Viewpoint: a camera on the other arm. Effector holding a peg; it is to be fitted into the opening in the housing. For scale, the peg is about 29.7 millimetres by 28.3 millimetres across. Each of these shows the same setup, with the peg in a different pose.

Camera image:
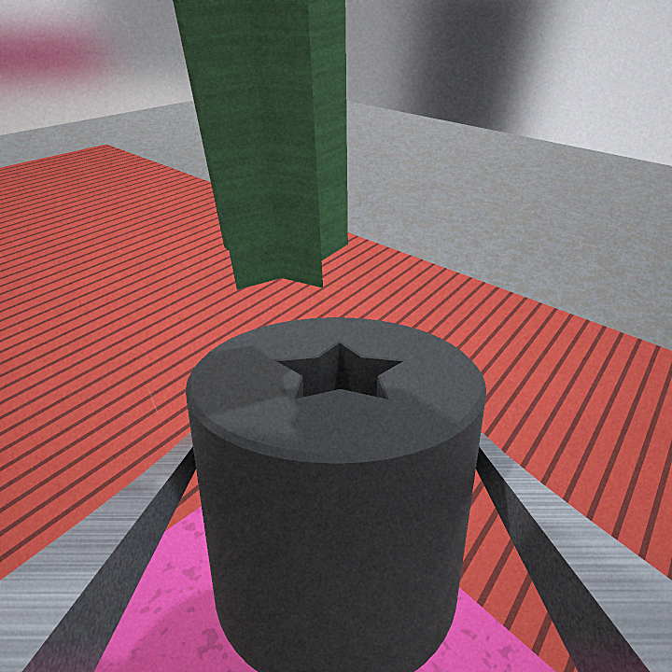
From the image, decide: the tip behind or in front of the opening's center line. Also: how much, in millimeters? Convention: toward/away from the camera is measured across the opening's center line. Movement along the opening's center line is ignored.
in front, 5.1 mm

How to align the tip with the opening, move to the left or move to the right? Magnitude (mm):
right, 13.3 mm

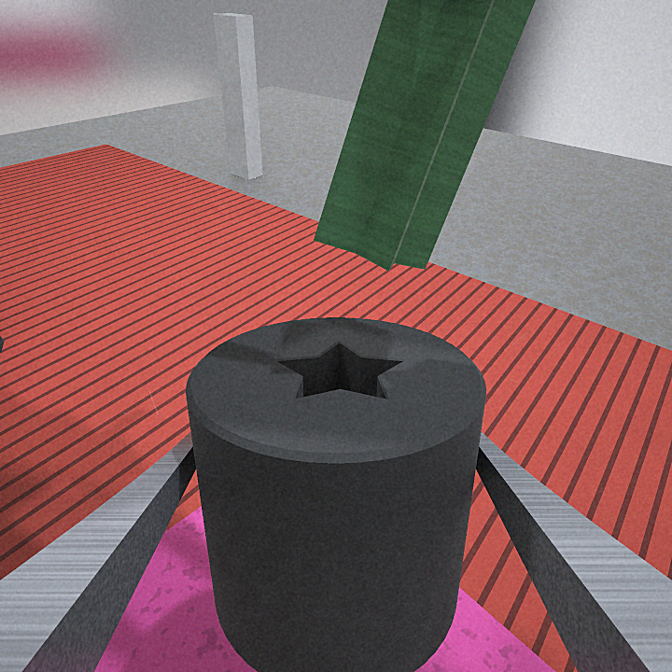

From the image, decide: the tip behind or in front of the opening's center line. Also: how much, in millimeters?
behind, 0.5 mm

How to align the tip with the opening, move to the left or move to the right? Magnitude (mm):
left, 6.0 mm

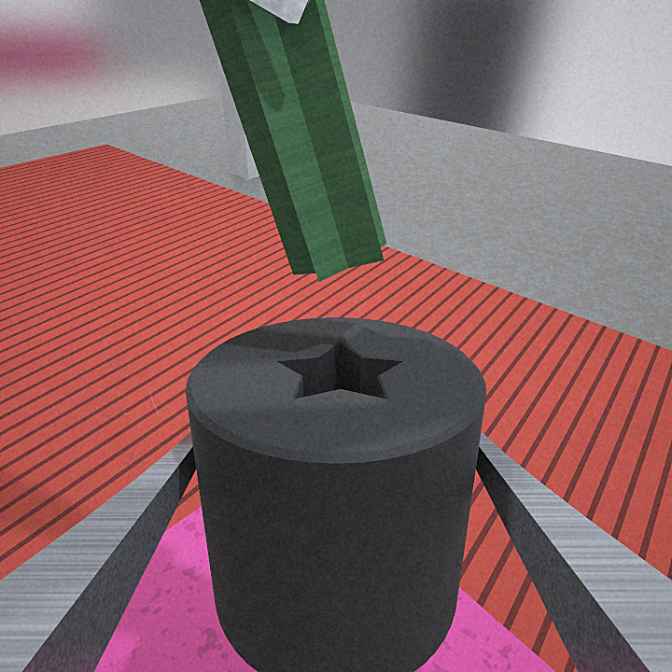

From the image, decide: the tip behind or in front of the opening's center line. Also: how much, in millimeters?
behind, 20.8 mm

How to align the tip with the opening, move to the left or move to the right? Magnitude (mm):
left, 0.7 mm

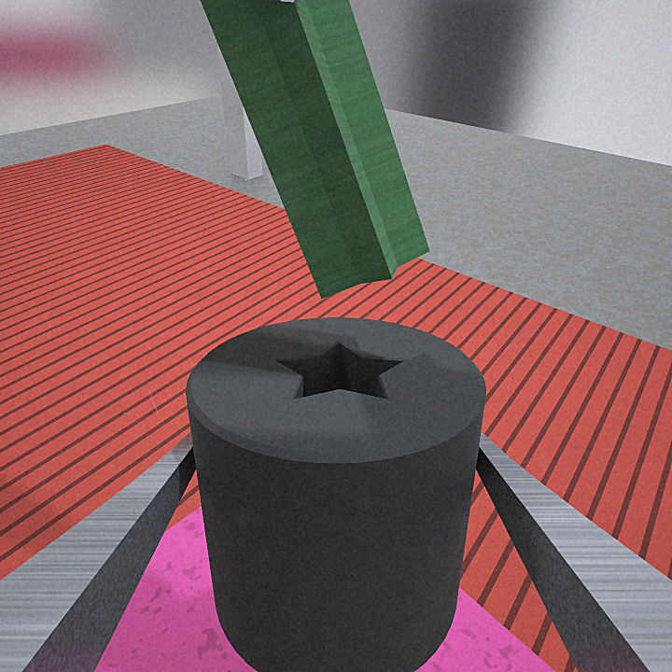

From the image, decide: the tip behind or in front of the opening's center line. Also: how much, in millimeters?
behind, 2.8 mm

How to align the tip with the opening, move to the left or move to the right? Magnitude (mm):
left, 7.6 mm

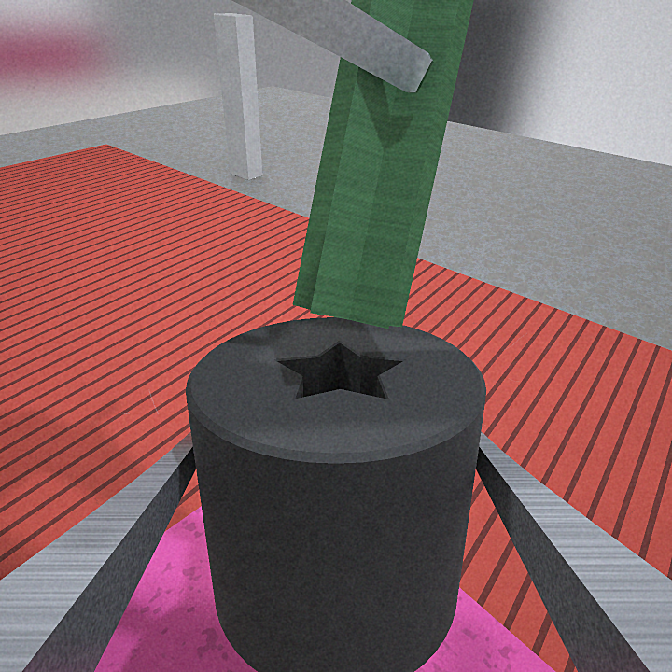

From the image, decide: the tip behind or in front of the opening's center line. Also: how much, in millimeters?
in front, 0.9 mm

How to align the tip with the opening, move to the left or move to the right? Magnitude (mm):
left, 2.0 mm

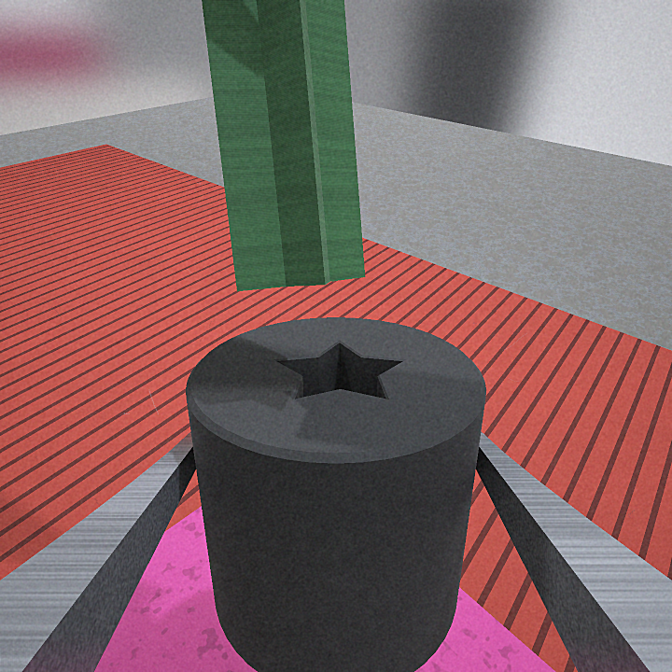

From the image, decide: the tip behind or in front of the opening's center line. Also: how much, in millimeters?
in front, 11.4 mm

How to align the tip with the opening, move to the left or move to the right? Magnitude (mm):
right, 10.3 mm

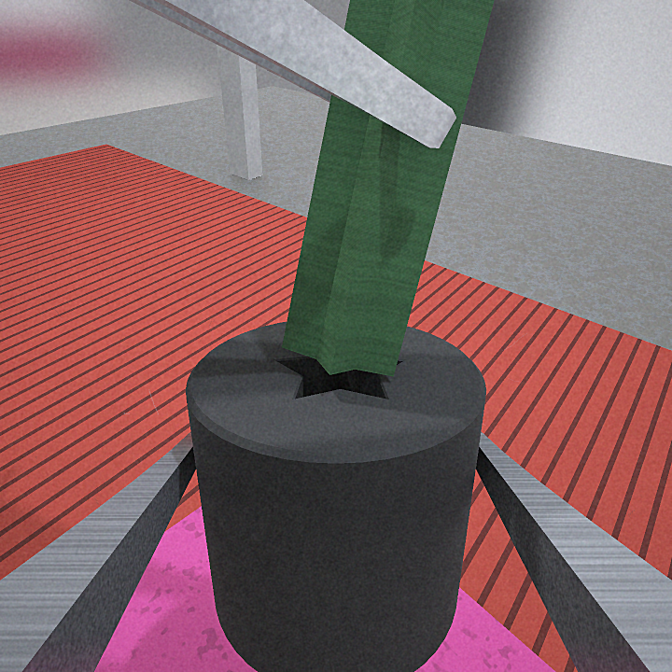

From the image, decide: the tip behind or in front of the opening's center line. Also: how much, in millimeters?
in front, 0.2 mm

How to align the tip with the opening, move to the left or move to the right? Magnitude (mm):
right, 0.1 mm

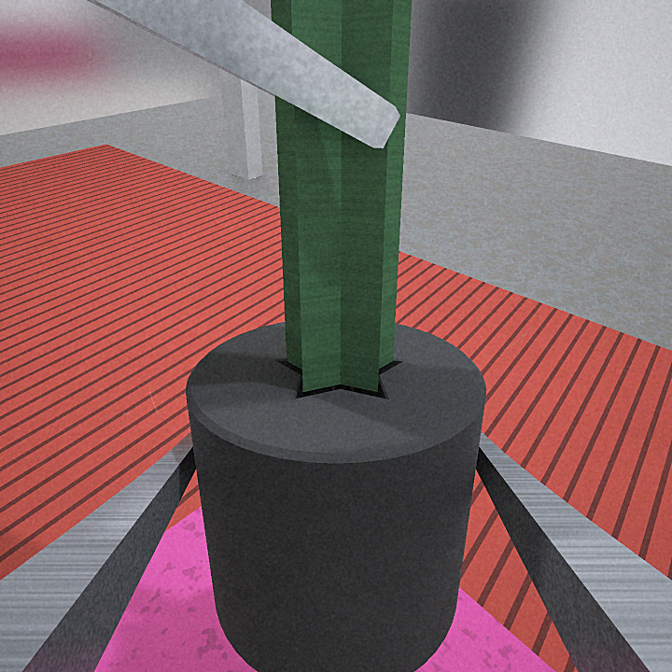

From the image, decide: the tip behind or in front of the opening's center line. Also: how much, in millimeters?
0.0 mm

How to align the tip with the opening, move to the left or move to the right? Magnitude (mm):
0.0 mm
